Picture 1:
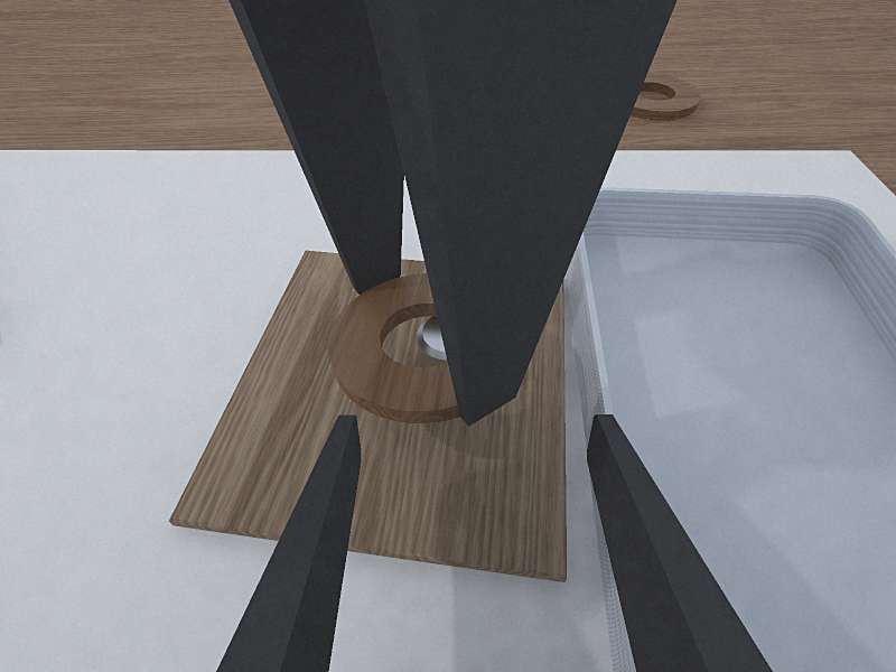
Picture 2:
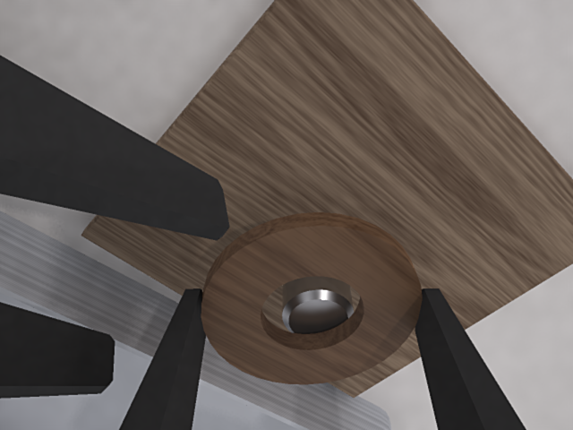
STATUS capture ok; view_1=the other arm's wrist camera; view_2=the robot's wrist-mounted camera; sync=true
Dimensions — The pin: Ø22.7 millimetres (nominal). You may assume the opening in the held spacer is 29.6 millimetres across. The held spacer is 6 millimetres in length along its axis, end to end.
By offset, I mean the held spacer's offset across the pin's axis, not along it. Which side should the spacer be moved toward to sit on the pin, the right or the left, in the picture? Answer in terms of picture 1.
right
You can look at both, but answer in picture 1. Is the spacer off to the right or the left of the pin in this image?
The left
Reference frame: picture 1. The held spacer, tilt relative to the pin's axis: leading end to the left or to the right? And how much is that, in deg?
Right, 2 degrees
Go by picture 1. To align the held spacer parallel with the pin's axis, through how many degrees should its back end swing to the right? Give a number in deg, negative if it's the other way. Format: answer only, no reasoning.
2
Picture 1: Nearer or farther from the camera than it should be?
nearer
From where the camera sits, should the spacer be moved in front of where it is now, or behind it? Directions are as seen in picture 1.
behind
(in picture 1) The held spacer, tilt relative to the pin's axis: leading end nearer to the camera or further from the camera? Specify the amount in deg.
Nearer, 3 degrees
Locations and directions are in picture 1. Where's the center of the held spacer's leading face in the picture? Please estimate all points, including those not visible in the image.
(425, 346)
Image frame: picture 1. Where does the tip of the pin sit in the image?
(448, 331)
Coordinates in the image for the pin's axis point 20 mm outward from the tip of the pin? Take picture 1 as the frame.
(448, 289)
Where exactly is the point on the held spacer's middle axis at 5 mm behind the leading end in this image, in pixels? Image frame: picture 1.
(424, 336)
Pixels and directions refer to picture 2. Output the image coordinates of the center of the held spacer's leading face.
(310, 299)
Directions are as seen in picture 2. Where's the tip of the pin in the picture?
(318, 320)
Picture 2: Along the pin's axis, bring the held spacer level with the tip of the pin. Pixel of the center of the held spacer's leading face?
(310, 294)
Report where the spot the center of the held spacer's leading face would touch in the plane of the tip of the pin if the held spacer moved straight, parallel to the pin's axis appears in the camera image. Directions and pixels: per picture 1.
(426, 350)
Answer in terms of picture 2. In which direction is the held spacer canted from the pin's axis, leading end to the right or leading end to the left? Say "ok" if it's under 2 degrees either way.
Left
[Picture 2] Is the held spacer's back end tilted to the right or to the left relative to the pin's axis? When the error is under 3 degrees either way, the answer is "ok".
Right
